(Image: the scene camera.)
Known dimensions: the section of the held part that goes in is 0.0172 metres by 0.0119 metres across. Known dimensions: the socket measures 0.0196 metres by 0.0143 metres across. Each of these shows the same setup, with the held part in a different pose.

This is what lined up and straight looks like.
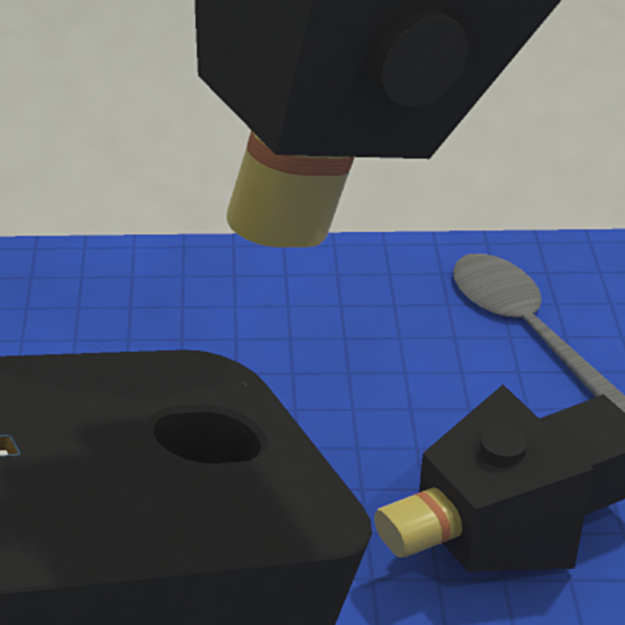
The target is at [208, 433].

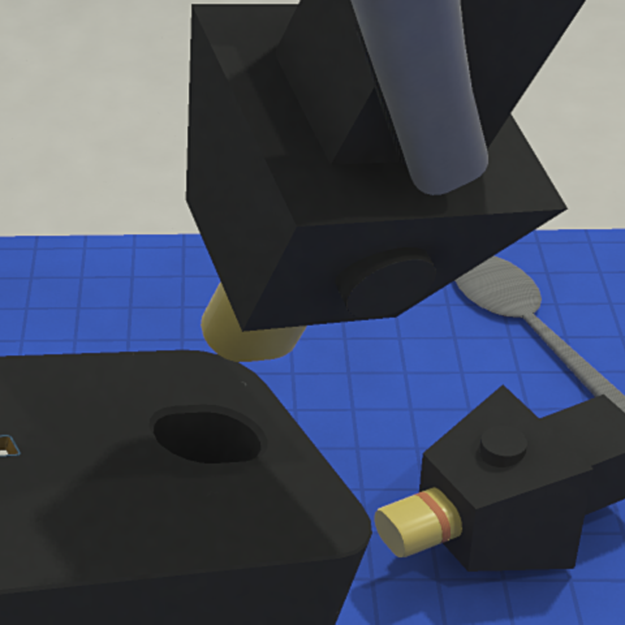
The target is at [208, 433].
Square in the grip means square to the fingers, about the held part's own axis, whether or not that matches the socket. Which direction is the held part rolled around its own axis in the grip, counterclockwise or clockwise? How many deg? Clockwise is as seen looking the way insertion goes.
0°

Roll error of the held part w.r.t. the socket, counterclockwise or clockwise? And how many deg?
0°

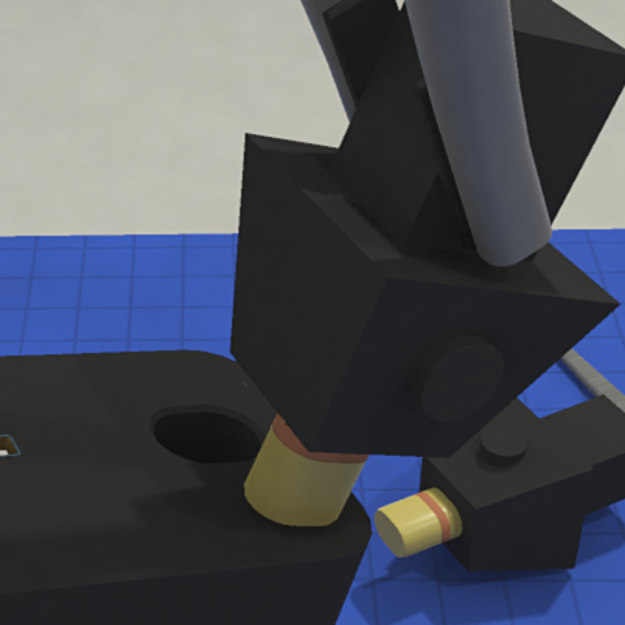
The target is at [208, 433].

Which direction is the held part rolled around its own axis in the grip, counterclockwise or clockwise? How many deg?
0°

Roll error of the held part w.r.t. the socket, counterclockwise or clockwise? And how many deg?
0°

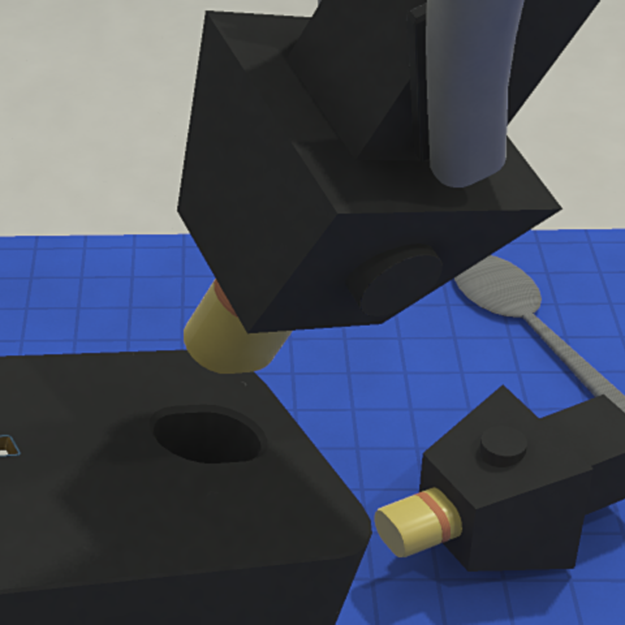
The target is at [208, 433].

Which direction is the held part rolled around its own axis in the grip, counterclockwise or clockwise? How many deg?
0°

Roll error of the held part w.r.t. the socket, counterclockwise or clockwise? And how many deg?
Counterclockwise, 6°
